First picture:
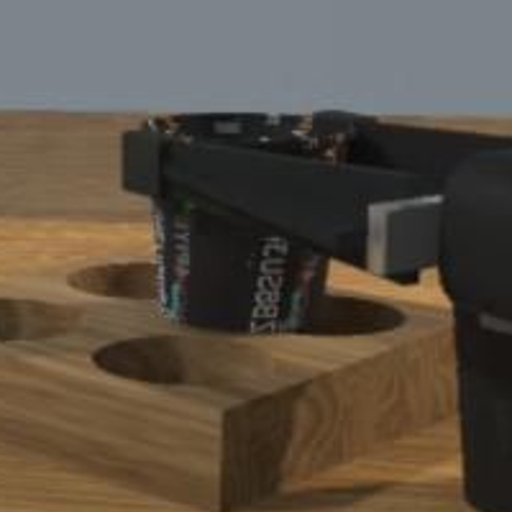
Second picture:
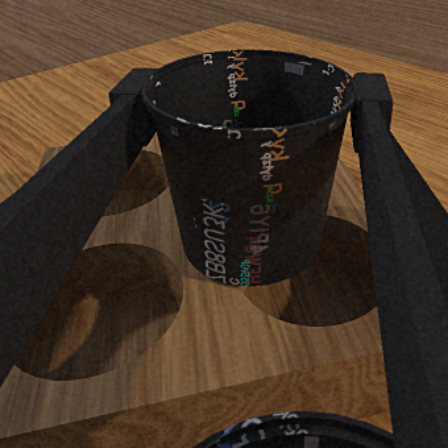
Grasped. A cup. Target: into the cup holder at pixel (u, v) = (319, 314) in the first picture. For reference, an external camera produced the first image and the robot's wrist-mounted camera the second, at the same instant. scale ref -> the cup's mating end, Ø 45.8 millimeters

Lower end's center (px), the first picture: (240, 312)
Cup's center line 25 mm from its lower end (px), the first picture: (243, 228)
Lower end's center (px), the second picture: (251, 235)
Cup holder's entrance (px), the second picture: (312, 261)
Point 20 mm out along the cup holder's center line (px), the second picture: (314, 210)
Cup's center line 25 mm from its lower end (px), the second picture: (251, 171)
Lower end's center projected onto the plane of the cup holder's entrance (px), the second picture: (252, 236)
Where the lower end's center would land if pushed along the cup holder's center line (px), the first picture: (239, 315)
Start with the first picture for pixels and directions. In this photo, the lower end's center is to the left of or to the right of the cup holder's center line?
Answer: Left
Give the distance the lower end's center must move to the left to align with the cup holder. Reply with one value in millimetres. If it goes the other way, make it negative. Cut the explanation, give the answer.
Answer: -22.4
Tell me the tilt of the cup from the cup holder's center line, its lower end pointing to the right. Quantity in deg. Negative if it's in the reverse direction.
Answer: -1
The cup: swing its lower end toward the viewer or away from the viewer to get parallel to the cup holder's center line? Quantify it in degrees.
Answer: 1° away
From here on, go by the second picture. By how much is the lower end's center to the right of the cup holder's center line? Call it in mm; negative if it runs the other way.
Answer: -19.4
